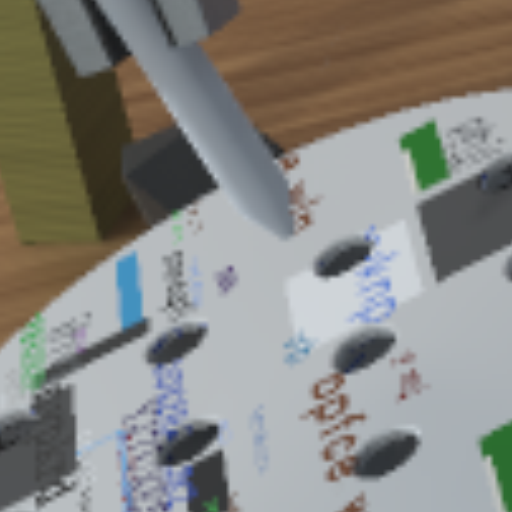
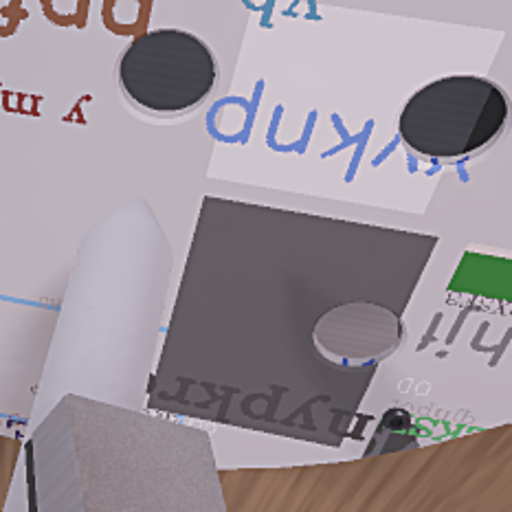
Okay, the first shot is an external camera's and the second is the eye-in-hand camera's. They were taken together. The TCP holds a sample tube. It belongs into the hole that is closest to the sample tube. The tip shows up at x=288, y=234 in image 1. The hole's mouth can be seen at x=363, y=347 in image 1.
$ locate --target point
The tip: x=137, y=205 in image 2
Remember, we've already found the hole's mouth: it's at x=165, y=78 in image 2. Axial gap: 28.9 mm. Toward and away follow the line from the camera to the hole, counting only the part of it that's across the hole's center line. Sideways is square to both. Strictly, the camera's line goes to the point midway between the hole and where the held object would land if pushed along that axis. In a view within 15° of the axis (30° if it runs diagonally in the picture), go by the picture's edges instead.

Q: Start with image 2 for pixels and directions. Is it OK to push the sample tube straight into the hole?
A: Yes. It's lined up and straight, so guide it straight in.
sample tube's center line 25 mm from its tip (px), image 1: x=220, y=132
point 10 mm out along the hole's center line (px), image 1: x=338, y=309
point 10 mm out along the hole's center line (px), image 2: x=154, y=120
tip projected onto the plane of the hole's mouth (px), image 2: x=169, y=76
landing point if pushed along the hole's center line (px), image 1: x=361, y=347
